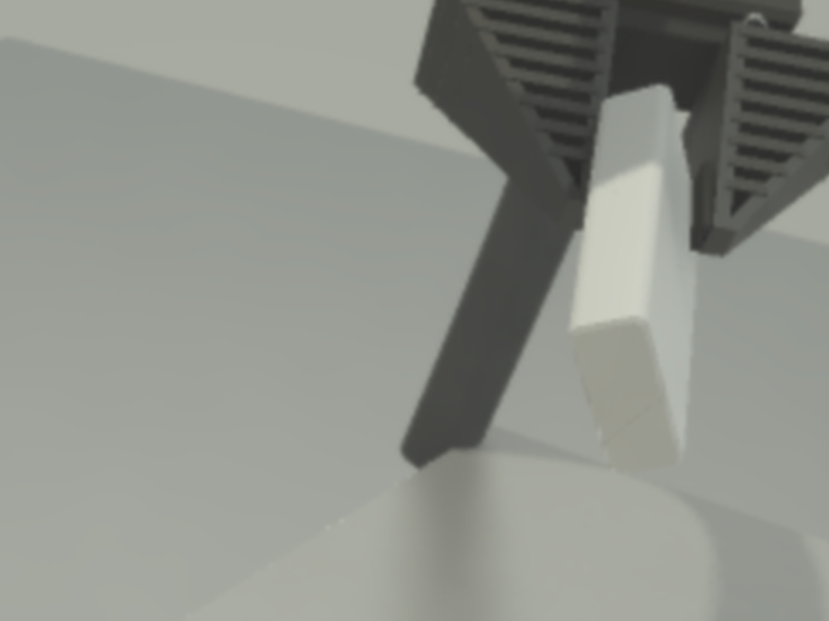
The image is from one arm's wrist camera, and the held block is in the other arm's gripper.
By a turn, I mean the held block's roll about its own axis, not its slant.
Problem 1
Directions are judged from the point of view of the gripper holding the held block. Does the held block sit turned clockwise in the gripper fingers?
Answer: Yes
